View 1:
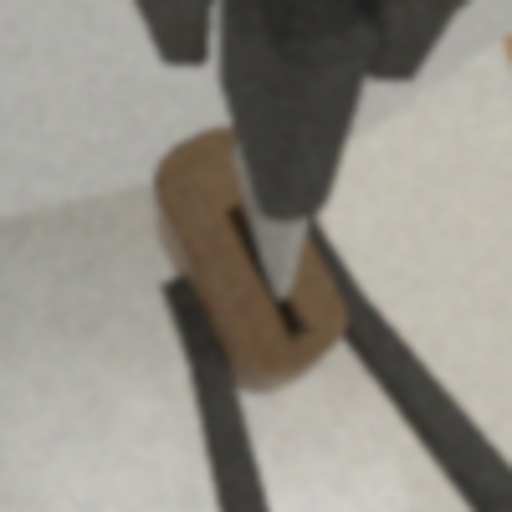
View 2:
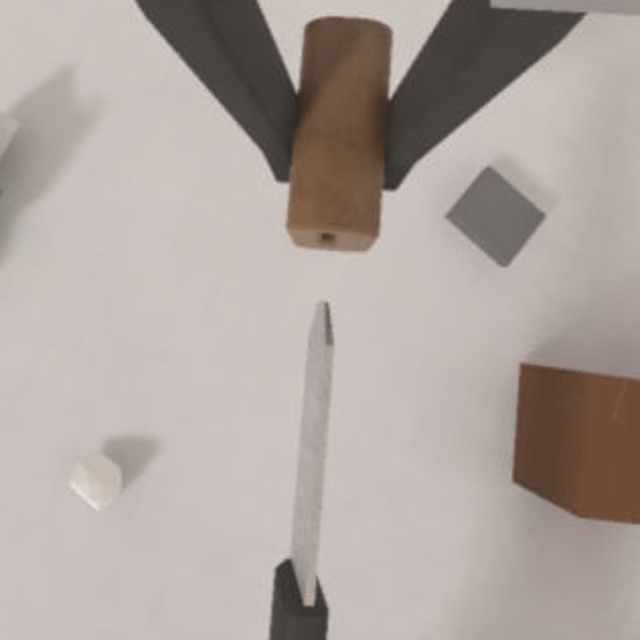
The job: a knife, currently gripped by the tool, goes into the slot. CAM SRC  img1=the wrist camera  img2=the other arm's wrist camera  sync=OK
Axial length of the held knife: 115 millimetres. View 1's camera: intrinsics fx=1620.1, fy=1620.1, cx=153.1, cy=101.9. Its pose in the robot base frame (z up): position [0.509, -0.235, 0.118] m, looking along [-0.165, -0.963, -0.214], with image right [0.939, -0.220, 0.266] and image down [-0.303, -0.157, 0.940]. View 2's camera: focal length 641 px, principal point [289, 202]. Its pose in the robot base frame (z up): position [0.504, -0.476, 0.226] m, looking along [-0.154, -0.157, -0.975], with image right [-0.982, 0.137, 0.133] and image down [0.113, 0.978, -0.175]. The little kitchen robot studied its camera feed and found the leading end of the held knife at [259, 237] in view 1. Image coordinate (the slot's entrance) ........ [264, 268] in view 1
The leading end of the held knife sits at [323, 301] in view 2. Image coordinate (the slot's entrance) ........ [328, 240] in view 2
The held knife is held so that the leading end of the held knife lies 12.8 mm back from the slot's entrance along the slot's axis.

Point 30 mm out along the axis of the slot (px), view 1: [276, 237]
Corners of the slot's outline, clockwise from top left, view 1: [224, 208], [239, 201], [305, 329], [289, 337]
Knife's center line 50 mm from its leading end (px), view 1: [271, 149]
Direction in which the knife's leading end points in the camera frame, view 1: [0.03, 0.29, 0.96]
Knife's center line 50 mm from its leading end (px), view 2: [303, 545]
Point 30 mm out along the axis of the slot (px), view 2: [316, 384]
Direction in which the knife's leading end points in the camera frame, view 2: [0.09, -0.99, 0.11]
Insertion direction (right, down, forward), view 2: [0.09, -0.98, 0.16]
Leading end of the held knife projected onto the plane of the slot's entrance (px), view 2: [328, 241]
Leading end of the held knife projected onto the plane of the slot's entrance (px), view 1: [255, 251]
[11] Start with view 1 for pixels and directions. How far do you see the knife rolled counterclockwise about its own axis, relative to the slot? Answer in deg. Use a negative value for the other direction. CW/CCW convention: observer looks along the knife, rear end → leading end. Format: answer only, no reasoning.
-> -11
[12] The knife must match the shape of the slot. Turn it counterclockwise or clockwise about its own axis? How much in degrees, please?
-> Counterclockwise, 11°
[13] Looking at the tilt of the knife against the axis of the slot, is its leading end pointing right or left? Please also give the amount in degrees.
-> Right, 1°
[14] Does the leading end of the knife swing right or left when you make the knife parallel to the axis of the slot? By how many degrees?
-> Left, 1°
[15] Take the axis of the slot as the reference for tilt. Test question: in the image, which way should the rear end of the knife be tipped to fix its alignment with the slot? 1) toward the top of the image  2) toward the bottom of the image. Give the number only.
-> 2
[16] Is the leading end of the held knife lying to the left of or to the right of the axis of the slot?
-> Left
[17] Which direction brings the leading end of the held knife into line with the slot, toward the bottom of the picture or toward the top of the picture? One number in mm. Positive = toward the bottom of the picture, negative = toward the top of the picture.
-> 2.8
